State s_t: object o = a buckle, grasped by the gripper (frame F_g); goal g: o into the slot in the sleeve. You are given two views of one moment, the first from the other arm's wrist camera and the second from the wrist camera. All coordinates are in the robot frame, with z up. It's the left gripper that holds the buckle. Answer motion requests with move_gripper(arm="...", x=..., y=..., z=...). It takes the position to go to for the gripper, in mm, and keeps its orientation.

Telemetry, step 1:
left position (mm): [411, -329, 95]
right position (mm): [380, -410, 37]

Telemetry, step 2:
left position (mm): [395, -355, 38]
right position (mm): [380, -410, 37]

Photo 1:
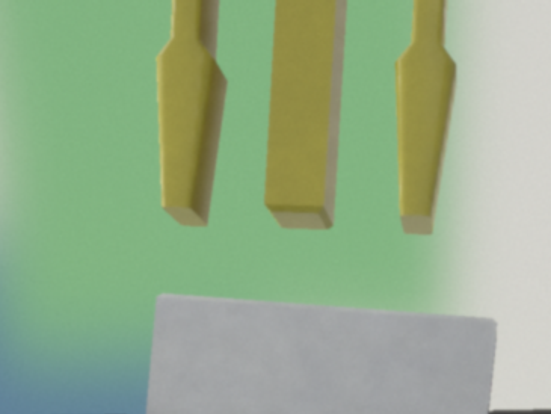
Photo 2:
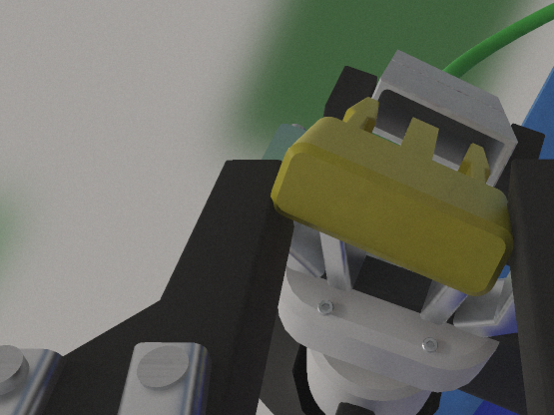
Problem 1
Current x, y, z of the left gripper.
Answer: [395, -355, 38]
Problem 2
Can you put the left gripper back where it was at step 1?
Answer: move_gripper(arm="left", x=411, y=-329, z=95)
